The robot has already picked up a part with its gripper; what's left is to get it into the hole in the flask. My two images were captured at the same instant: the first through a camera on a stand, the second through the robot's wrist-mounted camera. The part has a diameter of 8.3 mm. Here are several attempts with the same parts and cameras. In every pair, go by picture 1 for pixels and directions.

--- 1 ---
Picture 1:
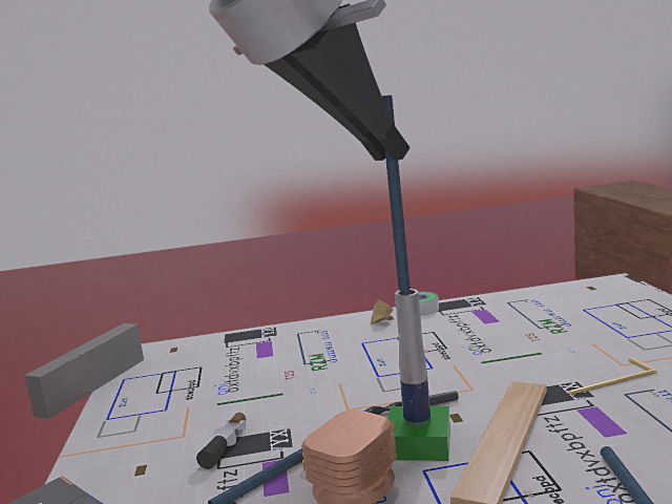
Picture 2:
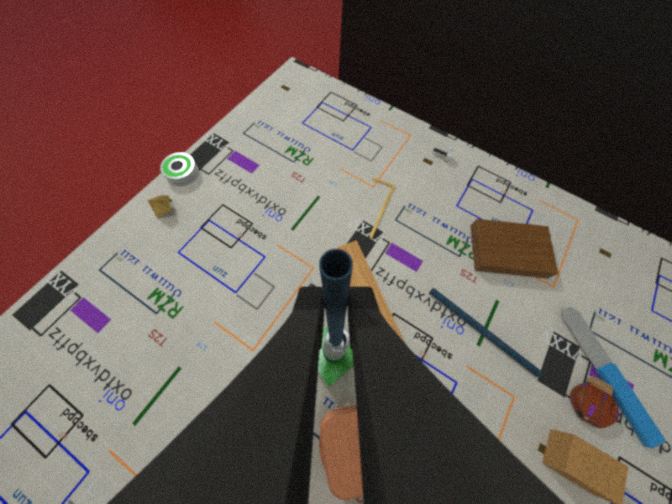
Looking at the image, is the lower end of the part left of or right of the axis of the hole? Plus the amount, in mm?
1 mm left

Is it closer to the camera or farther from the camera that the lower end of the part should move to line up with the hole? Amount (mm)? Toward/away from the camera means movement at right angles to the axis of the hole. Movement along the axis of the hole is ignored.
1 mm closer
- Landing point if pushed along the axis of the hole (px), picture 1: [404, 292]

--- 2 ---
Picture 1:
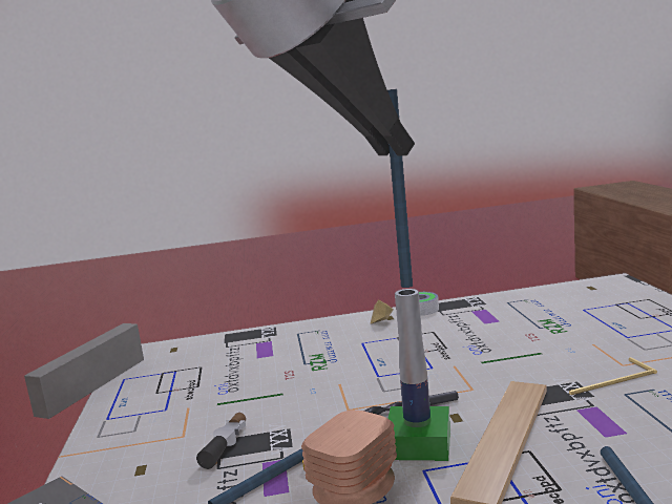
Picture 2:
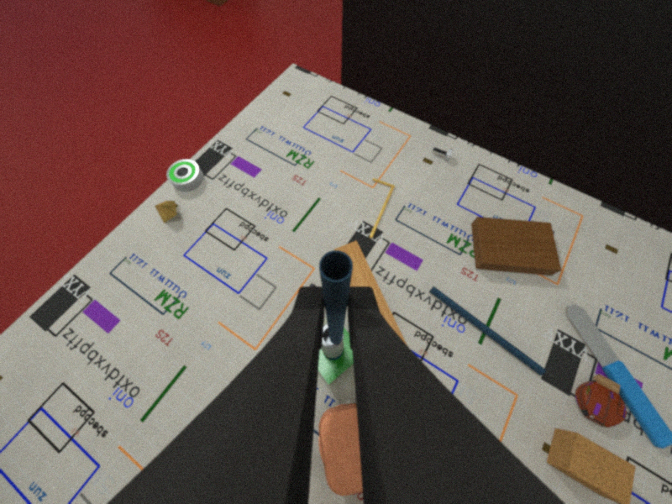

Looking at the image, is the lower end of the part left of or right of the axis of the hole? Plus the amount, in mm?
1 mm right

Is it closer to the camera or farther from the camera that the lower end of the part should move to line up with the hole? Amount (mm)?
4 mm farther
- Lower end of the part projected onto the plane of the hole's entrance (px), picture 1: [407, 294]
